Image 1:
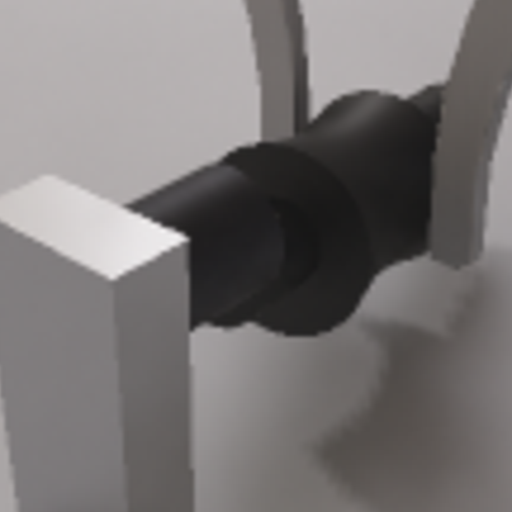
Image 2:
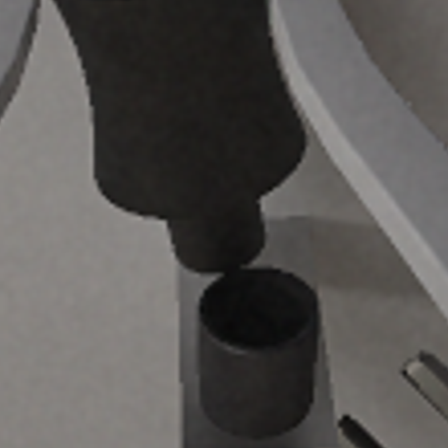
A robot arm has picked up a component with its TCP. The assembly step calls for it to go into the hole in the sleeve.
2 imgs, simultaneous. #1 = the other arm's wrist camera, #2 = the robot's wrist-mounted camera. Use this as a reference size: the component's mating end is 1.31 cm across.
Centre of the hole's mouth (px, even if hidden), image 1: (234, 226)
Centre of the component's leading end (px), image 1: (214, 284)
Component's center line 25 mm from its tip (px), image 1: (309, 222)
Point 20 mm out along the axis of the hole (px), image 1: (335, 170)
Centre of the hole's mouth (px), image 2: (258, 308)
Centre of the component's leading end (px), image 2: (220, 246)
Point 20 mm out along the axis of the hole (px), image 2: (261, 201)
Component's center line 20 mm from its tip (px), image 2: (194, 130)
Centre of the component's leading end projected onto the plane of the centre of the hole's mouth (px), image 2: (220, 252)
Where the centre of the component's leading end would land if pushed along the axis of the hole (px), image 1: (207, 288)
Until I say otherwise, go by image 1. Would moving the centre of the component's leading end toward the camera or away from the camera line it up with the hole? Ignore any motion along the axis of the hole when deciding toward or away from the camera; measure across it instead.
Toward
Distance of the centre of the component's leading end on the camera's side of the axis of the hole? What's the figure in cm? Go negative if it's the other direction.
-1.1
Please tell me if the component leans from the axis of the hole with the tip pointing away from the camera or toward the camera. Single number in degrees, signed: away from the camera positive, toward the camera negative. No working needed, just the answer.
-11
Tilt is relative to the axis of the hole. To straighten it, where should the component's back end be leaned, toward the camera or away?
It should be leaned toward the camera.
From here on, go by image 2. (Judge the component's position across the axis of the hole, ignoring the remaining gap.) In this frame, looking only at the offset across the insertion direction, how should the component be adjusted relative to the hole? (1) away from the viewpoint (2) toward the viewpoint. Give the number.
2
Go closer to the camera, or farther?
Closer.
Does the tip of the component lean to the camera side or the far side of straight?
It leans to the camera side, by 6°.
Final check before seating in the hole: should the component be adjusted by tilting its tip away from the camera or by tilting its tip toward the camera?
It should be adjusted by tilting its tip 6° away from the camera.
